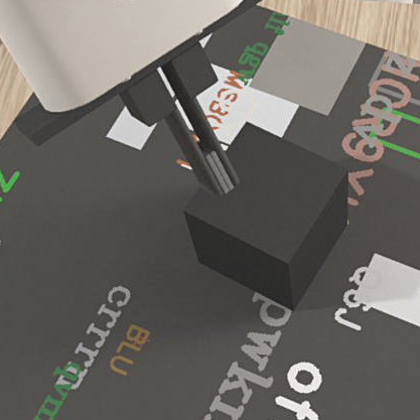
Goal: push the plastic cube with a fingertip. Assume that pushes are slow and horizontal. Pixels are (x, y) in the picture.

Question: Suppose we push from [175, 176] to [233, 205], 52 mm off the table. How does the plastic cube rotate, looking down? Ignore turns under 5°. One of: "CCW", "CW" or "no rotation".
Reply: CCW
